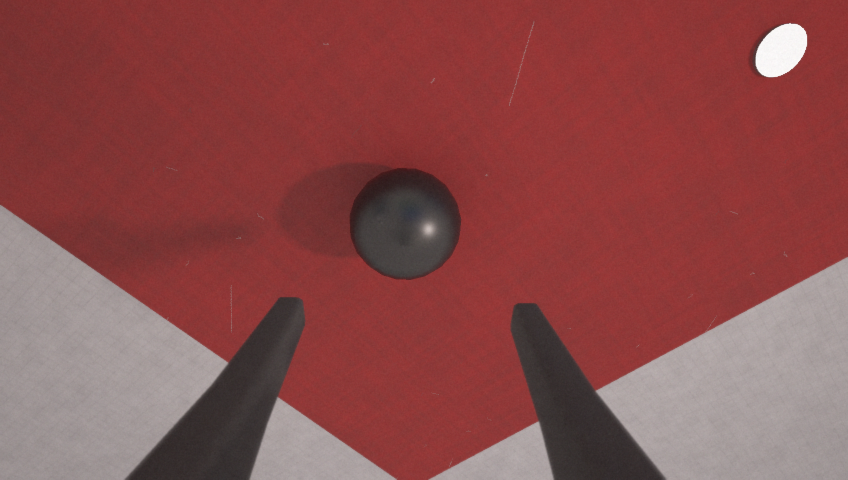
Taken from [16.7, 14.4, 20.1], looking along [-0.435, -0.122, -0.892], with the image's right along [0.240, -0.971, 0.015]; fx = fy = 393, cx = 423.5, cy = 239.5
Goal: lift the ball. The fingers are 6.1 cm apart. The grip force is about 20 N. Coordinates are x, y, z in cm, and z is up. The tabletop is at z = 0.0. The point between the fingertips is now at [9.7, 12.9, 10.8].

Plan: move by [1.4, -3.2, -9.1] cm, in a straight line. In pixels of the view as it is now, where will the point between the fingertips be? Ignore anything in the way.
[481, 189]

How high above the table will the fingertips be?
1.7 cm

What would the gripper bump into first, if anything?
The ball
